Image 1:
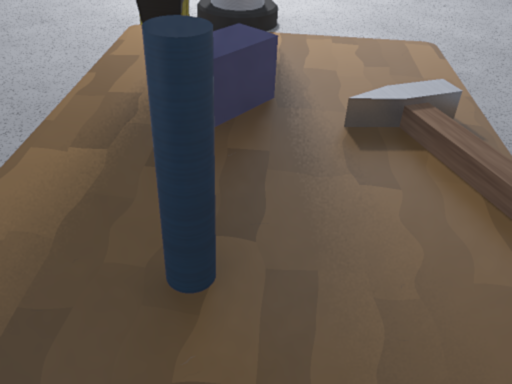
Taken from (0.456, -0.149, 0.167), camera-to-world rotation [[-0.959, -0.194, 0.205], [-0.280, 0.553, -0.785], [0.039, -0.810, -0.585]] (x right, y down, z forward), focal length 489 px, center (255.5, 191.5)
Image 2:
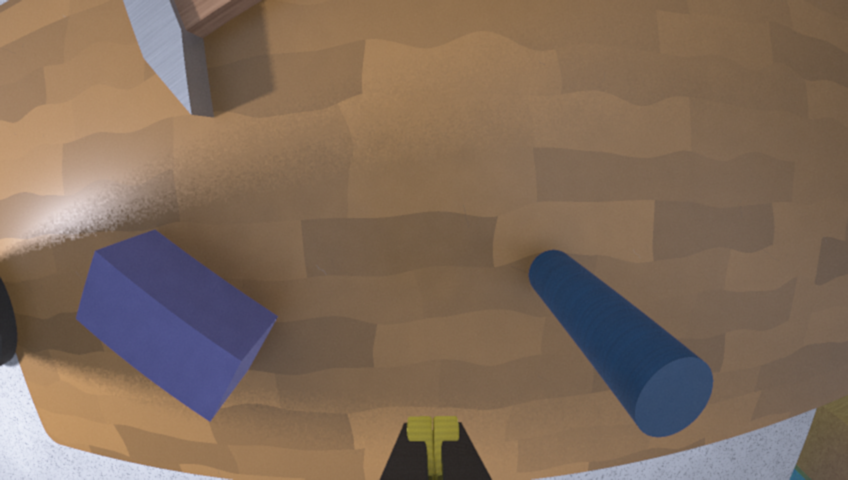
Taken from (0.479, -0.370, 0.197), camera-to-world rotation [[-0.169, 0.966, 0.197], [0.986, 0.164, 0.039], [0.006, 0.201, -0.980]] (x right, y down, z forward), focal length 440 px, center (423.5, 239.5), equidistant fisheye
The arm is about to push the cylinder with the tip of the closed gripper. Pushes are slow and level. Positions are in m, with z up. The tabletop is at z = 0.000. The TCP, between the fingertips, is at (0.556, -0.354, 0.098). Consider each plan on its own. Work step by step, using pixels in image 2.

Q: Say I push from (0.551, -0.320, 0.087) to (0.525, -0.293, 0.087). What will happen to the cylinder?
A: Center of mass: (596, 316)
Path: (543, 422) to (643, 355)
The push is 0.087 m up, and the edge of the base is 0.012 m past the center of mass.
Tipping takes table friction over about 0.1, and most tables have more.
Answer: It starts to tip over.

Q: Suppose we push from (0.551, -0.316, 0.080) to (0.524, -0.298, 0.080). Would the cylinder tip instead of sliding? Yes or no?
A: Center of mass: (596, 316)
Path: (548, 409) to (623, 340)
The push is 0.080 m up, and the edge of the base is 0.012 m past the center of mass.
Tipping takes table friction over about 0.1, and most tables have more.
Answer: Yes
